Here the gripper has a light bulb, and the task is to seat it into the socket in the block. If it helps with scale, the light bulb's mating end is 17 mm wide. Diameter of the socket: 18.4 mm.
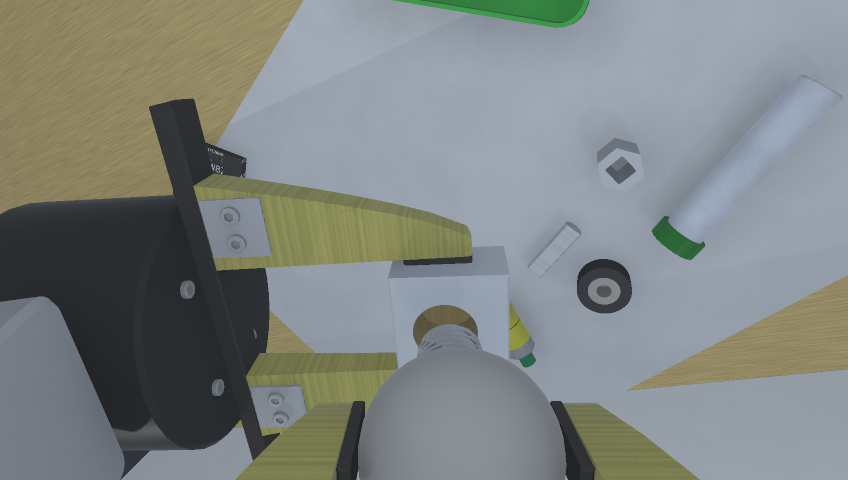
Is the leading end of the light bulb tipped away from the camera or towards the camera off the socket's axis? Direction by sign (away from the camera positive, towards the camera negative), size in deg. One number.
+10.8
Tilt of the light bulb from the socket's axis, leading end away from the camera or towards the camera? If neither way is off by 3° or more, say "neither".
Away
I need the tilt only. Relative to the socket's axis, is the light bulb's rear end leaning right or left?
Right
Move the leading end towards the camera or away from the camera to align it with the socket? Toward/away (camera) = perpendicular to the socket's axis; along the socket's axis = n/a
Away
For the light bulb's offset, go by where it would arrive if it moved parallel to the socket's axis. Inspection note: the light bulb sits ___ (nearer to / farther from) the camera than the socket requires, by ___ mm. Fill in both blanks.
Nearer to, 2.5 mm
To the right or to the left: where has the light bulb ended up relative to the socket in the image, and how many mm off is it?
To the right, 1.3 mm
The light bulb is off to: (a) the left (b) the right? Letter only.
b
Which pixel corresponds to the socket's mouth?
(445, 332)
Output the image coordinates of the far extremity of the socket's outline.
(444, 359)
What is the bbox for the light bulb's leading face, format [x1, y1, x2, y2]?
[419, 324, 479, 379]
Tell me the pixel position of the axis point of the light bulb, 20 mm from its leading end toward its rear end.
(454, 395)
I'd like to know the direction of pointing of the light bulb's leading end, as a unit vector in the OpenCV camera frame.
[0.00, -0.23, 0.97]
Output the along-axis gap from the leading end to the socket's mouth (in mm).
12.1
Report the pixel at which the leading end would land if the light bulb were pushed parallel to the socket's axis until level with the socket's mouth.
(450, 325)
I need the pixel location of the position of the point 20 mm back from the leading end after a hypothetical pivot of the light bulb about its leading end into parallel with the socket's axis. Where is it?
(447, 409)
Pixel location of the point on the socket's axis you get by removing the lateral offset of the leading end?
(443, 360)
